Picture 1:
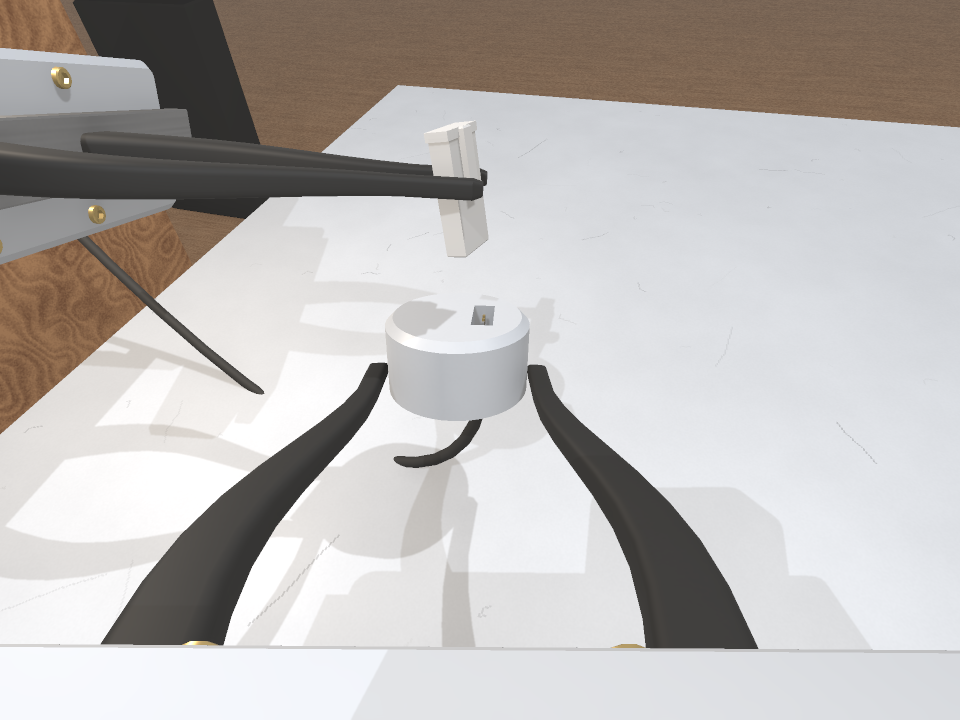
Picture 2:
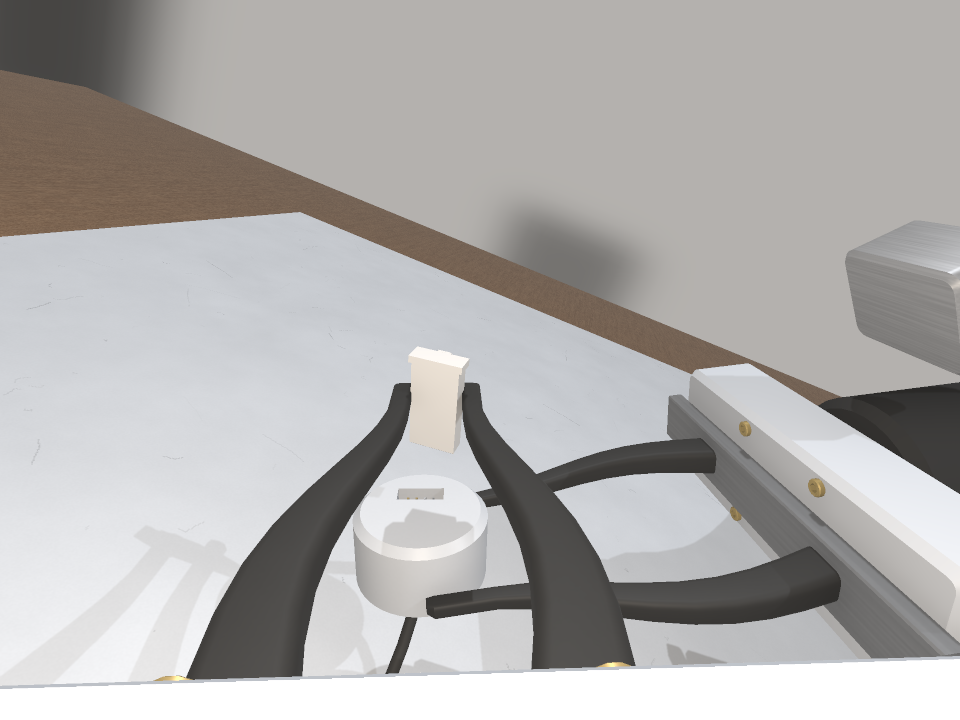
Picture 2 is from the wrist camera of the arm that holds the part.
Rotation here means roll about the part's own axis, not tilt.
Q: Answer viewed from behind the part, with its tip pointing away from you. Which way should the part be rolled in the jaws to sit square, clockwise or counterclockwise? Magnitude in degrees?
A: Counterclockwise, 21 degrees

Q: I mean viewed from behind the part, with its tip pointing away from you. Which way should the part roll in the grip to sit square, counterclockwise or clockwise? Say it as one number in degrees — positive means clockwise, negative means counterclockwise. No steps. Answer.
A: -21

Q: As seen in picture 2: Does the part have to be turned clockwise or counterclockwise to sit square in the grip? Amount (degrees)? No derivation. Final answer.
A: Counterclockwise, 21 degrees
